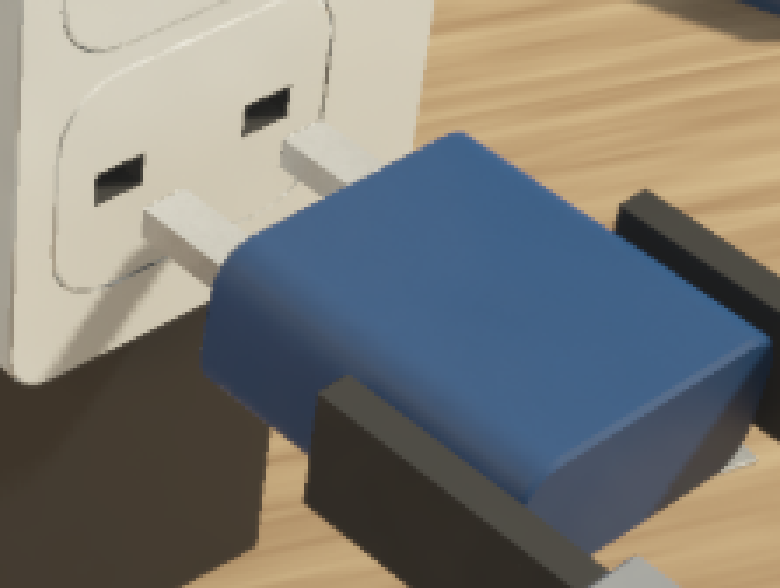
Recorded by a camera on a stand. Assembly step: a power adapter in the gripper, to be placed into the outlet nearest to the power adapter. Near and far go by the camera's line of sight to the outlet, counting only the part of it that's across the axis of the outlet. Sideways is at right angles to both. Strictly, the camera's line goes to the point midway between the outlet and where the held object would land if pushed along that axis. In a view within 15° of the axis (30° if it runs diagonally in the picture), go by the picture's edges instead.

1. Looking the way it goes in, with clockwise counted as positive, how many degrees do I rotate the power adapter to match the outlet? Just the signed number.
-4
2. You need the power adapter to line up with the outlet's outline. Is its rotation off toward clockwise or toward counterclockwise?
It's off toward clockwise.
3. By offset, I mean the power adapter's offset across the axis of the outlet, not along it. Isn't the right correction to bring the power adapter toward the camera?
No
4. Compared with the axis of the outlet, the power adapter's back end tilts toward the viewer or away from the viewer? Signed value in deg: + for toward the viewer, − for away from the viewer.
-3
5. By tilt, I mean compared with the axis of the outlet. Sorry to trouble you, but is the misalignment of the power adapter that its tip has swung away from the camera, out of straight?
No
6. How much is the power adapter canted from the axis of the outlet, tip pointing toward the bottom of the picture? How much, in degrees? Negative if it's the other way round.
+4
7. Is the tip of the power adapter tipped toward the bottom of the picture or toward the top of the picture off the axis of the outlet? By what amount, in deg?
Down, 4°
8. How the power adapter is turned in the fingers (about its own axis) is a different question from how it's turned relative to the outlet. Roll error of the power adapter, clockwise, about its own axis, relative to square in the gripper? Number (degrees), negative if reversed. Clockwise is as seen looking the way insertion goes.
+4
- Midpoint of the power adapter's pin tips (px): (229, 174)
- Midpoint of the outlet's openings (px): (193, 144)
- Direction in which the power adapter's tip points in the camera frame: [-0.64, -0.55, 0.54]
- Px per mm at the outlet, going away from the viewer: 4.9
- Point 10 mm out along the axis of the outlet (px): (247, 190)
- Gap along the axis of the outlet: 8.2 mm
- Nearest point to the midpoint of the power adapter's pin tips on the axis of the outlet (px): (238, 182)
